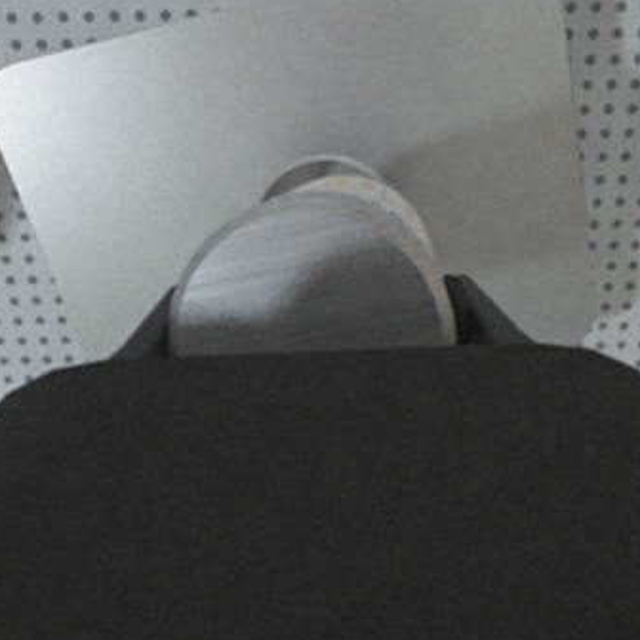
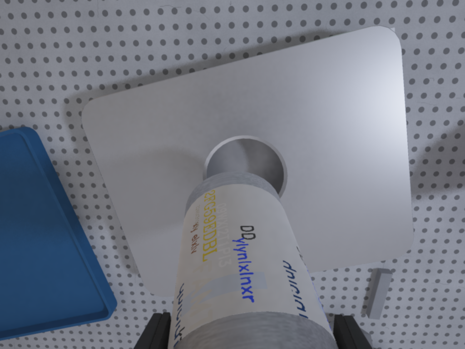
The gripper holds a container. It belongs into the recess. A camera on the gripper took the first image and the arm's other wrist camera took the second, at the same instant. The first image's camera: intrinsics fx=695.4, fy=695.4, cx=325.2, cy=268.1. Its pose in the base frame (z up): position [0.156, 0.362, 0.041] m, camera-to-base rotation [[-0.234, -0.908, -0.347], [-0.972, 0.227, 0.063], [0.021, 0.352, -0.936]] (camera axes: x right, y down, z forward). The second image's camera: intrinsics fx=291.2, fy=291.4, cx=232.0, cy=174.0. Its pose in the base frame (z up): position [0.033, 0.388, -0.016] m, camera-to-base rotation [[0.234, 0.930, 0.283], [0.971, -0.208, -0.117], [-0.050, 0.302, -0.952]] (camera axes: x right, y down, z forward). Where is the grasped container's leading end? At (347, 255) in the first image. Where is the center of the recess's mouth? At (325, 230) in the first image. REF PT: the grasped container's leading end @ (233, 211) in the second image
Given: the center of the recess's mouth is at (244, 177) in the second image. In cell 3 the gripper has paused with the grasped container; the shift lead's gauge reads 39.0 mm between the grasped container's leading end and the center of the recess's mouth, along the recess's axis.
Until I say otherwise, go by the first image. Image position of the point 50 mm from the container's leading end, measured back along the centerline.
(331, 292)
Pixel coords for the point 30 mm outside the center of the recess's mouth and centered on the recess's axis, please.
(328, 260)
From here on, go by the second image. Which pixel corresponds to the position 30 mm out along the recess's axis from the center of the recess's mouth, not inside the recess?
(244, 195)
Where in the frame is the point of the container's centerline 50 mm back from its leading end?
(244, 297)
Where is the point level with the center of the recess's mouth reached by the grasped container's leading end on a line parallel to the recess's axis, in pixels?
(236, 184)
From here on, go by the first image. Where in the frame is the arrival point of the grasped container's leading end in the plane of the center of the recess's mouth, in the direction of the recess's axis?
(341, 216)
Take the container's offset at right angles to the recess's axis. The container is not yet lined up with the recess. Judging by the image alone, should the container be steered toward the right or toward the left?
Toward the left
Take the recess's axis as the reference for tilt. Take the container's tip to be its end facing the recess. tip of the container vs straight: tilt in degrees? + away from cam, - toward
+11°
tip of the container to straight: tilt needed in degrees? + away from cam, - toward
-11°
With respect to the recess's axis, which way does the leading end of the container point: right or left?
Right
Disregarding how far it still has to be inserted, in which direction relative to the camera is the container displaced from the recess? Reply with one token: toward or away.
toward
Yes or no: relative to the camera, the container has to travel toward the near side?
No
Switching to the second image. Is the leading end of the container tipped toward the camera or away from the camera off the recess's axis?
Toward
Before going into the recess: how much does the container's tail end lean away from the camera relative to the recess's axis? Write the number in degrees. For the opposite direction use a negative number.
+10
